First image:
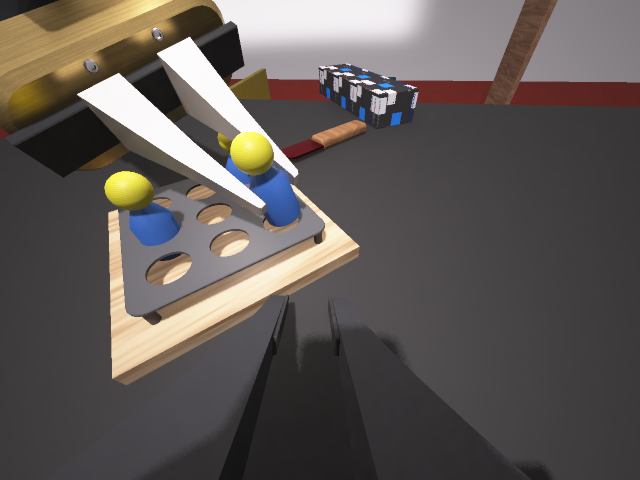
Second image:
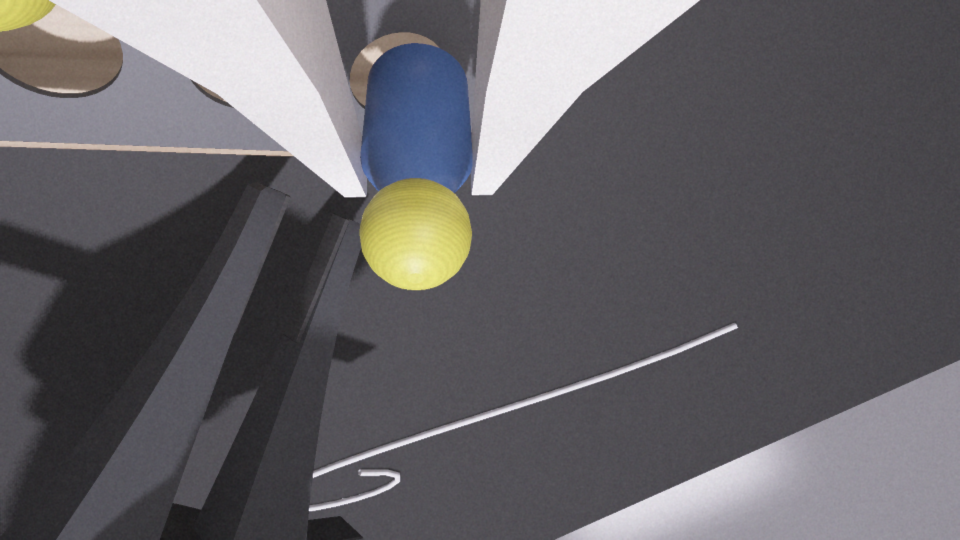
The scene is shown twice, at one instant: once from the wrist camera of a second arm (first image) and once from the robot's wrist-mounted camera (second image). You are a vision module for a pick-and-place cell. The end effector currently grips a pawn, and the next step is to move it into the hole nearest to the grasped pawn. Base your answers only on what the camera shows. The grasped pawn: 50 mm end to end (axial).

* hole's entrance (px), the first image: (280, 220)
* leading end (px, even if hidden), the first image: (283, 213)
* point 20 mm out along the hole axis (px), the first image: (274, 191)
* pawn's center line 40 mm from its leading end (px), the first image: (253, 154)
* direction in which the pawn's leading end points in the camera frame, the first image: [0.20, 0.56, 0.80]
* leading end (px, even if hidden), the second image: (418, 86)
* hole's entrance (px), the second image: (399, 78)
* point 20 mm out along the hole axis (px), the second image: (422, 140)
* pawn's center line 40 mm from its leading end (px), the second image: (416, 232)
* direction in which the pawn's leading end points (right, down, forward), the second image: [-0.05, -0.79, 0.61]
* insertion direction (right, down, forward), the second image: [-0.29, -0.77, 0.56]
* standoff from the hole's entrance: 0.36 cm
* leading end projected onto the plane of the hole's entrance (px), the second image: (414, 76)
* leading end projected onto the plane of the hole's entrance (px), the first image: (284, 218)

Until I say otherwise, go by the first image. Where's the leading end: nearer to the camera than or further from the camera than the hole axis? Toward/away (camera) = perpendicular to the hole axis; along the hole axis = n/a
further

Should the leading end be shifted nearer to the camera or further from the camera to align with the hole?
nearer

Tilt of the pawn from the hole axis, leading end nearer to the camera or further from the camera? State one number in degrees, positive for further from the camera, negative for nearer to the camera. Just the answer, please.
7

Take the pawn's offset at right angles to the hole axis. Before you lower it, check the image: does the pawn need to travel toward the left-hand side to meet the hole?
Yes

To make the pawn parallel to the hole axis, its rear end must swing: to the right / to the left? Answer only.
right

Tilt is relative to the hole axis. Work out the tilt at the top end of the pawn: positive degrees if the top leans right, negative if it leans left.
-12°

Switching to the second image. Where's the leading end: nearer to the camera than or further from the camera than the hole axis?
further

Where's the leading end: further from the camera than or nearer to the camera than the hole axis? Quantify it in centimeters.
further, 0.09 cm

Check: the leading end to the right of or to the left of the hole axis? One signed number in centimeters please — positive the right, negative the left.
0.29

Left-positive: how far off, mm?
-2.9 mm
